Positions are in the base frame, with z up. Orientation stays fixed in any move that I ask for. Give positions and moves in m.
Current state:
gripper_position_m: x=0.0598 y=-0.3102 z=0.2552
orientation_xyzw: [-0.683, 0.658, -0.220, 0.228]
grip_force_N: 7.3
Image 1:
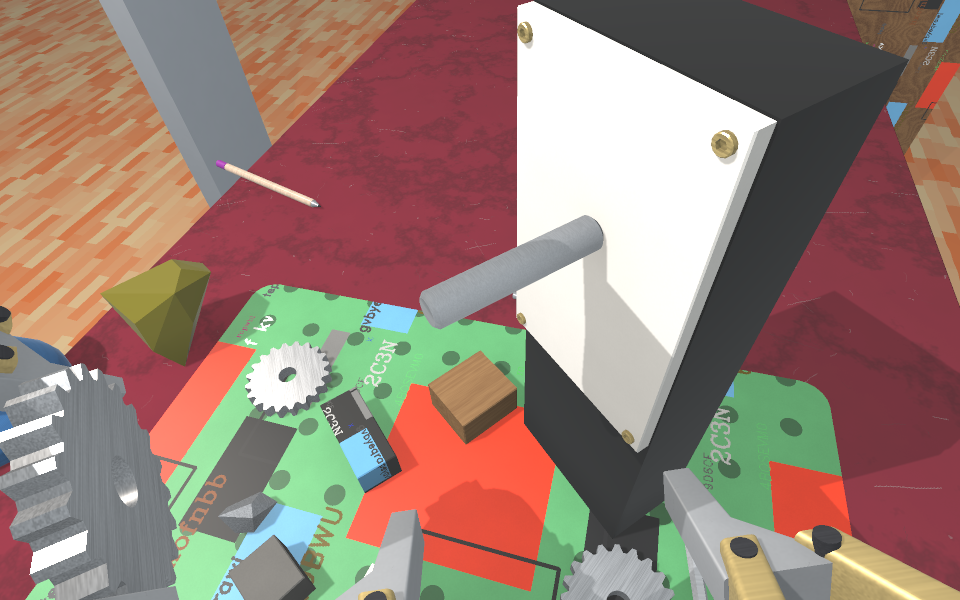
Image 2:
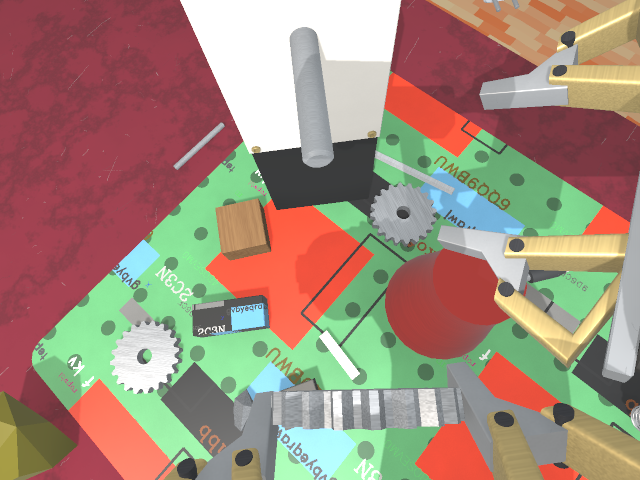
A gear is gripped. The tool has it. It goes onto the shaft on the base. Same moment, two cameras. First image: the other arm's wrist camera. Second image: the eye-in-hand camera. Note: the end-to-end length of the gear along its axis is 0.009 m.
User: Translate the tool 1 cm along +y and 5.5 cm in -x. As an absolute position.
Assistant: x=0.0048 y=-0.3002 z=0.2552
